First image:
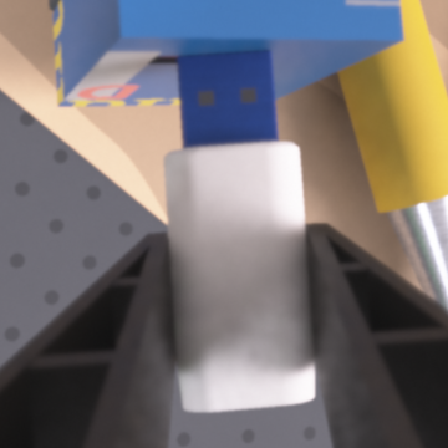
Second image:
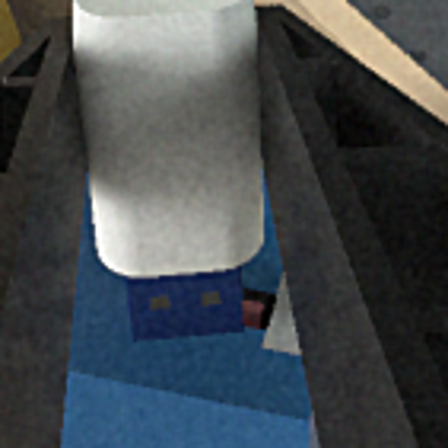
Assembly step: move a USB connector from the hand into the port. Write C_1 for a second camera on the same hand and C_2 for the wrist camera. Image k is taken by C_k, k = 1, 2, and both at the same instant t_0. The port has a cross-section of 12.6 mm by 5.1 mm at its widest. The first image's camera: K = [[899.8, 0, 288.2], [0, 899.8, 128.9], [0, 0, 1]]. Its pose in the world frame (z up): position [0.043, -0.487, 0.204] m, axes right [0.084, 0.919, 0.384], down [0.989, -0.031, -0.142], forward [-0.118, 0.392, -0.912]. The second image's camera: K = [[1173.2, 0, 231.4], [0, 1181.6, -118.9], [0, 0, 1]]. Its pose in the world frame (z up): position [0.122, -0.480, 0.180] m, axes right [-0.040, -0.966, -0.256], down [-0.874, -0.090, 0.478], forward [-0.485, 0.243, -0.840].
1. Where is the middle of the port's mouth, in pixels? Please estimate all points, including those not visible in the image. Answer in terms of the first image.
(198, 60)
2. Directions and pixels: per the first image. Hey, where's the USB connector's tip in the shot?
(224, 55)
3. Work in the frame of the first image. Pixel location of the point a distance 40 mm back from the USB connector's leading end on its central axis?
(247, 374)
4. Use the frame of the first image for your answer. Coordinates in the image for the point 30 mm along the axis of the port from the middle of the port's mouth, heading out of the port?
(214, 291)
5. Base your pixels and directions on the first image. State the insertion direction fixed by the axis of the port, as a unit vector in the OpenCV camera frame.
[-0.08, -0.99, 0.12]
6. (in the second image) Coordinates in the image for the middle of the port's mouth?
(217, 301)
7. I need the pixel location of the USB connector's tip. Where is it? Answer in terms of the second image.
(187, 321)
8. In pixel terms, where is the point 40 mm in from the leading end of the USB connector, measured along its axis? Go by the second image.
(164, 14)
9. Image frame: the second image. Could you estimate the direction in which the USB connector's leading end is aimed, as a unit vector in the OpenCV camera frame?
[0.03, 0.88, 0.48]
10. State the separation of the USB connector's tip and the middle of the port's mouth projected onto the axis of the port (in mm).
0 mm
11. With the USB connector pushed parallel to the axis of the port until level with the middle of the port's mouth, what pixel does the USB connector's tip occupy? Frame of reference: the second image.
(187, 322)
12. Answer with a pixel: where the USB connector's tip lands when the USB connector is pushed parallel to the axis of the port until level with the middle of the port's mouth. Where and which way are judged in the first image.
(224, 54)
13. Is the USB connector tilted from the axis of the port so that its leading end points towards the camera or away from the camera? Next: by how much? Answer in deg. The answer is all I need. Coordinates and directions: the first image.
0°
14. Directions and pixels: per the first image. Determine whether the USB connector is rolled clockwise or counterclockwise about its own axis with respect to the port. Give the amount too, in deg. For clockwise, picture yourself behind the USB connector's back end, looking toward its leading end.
Counterclockwise, 19°
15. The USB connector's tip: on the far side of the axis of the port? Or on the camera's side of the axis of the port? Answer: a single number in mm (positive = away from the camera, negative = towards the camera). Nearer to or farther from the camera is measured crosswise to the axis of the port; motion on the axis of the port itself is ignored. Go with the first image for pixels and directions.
-2
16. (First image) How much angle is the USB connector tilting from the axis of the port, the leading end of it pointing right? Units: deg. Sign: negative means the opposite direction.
0
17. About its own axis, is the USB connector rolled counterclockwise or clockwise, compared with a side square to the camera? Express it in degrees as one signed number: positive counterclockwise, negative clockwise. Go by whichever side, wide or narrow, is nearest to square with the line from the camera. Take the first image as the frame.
0
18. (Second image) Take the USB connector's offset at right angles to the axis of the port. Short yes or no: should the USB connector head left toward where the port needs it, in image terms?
No
